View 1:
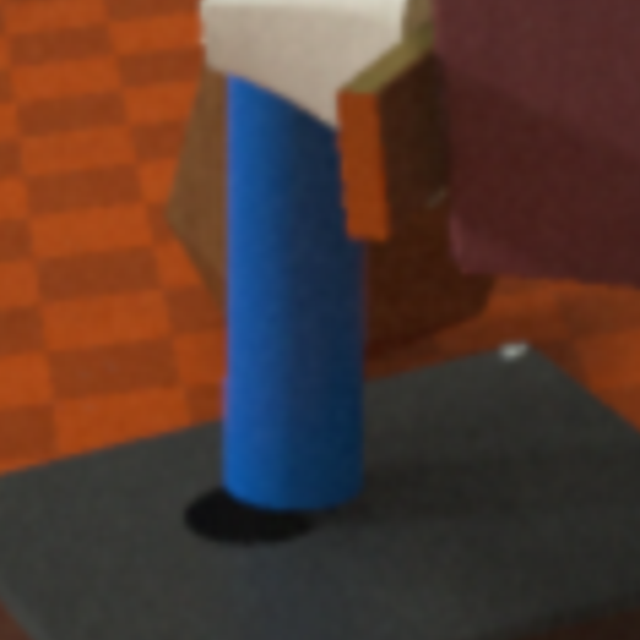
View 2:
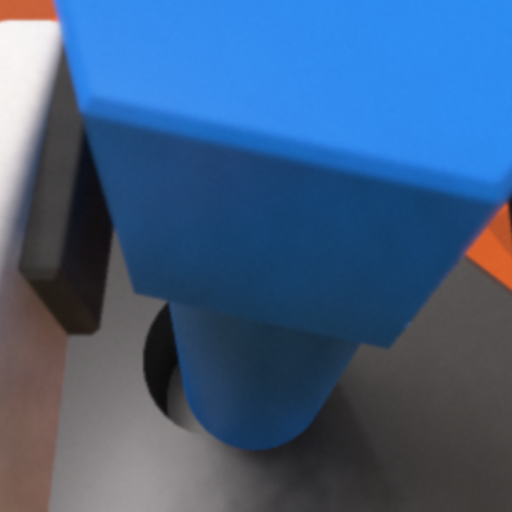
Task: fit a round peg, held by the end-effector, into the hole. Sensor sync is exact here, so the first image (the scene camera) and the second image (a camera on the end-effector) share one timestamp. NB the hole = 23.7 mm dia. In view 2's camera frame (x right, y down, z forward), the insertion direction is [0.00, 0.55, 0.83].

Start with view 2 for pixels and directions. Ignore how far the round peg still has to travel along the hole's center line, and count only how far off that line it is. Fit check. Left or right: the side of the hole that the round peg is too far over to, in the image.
Right
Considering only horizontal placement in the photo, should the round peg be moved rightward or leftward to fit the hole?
It should be moved leftward.
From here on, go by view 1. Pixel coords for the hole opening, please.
(260, 511)
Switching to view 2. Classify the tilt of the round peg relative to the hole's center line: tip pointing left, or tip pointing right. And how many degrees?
left, 4°
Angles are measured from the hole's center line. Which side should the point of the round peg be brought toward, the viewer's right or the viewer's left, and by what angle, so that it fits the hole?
The viewer's right, 4°
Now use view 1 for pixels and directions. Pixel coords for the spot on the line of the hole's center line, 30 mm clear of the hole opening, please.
(242, 330)
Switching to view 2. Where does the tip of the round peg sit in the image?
(256, 371)
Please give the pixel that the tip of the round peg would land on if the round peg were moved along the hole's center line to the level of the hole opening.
(257, 376)
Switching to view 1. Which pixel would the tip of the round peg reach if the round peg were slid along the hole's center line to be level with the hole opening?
(295, 499)
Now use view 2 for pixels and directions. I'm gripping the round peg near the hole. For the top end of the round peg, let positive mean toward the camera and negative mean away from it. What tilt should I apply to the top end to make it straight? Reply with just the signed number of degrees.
-5
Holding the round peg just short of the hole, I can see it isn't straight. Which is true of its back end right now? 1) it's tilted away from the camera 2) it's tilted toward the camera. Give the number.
2
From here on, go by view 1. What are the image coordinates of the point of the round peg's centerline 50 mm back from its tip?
(297, 170)
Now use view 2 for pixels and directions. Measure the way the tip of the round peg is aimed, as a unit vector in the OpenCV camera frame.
[-0.10, 0.50, 0.86]
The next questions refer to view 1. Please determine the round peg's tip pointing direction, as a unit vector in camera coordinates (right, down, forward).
[0.01, 0.95, 0.31]
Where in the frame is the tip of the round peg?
(294, 483)
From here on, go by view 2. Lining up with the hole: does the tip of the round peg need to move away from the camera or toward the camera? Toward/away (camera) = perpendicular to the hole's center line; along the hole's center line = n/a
away
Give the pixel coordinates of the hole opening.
(222, 352)
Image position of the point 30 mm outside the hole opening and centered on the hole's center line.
(200, 281)
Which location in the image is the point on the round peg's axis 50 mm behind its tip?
(277, 263)
